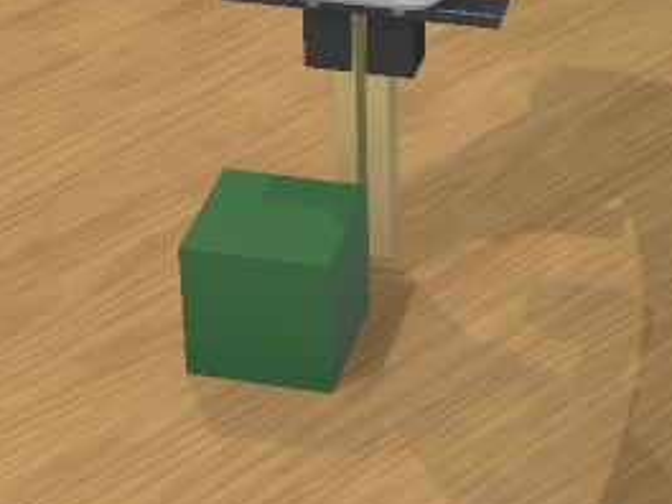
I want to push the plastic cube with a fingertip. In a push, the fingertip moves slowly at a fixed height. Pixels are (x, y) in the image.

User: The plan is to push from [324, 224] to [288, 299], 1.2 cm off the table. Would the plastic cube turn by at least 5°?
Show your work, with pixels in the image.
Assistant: In the image, it goes mostly down.
The center of mass is at [277, 279]. Projected to the push's height, it's at [278, 315].
The push's line passes through the center of mass.
Pushing down, through the center of mass, slides it with almost no turn.
Answer: No
